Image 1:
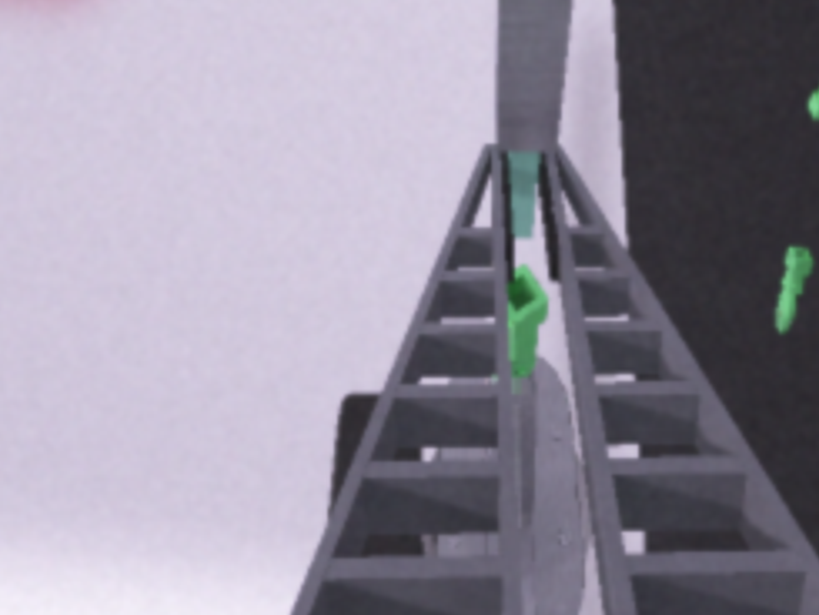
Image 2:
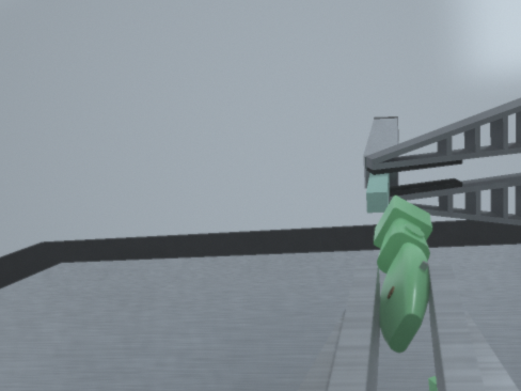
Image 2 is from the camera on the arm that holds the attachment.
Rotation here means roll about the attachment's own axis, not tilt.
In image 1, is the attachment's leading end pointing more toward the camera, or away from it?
Toward
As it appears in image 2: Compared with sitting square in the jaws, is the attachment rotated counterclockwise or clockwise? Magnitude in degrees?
Clockwise, 31 degrees
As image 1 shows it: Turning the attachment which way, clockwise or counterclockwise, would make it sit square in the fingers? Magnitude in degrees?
Clockwise, 31 degrees
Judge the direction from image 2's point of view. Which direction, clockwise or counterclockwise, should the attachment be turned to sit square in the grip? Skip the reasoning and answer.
Counterclockwise
